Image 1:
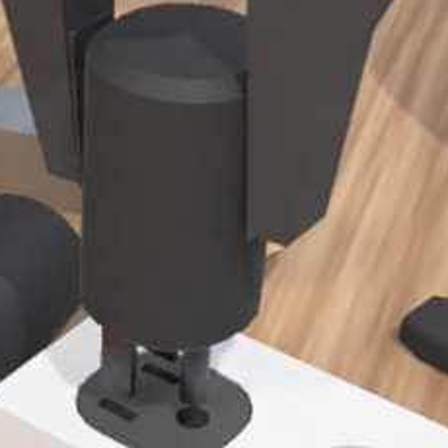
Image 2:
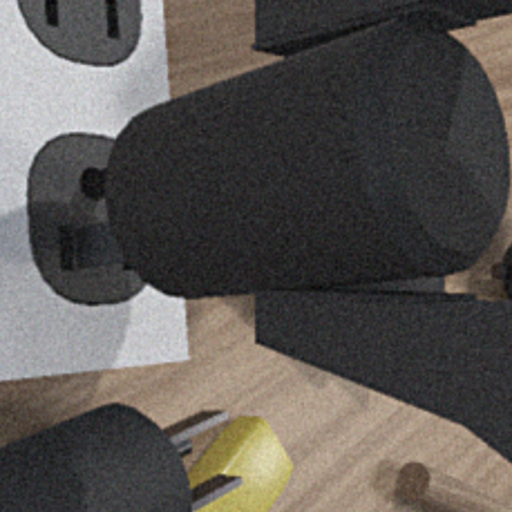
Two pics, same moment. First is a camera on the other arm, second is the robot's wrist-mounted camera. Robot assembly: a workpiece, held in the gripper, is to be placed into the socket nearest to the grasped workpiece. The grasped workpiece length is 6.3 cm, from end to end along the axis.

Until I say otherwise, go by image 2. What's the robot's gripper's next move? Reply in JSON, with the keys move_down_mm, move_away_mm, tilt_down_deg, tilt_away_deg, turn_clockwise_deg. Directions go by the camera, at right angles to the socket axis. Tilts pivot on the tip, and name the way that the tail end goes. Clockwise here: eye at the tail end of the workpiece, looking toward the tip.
{"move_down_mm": -0.3, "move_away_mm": 0.3, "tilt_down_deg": 0, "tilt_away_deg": 0, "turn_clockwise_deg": 0}
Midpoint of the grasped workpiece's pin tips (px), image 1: [163, 385]
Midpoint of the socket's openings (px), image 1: [164, 403]
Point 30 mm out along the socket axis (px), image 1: [174, 256]
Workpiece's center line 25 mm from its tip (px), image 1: [172, 261]
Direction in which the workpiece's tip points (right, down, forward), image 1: [-0.02, 0.77, 0.63]
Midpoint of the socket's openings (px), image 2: [96, 218]
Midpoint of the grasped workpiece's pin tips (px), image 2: [108, 217]
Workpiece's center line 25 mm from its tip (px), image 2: [214, 194]
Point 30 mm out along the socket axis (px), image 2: [221, 189]
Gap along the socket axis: 4 mm
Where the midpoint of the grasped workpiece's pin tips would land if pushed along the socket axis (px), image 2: [95, 220]
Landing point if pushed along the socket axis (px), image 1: [162, 402]
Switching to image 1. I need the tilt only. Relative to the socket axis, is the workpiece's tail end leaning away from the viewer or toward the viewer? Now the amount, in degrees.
0°
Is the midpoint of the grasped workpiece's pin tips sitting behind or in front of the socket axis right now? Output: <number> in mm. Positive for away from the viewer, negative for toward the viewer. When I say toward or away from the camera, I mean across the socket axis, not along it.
0
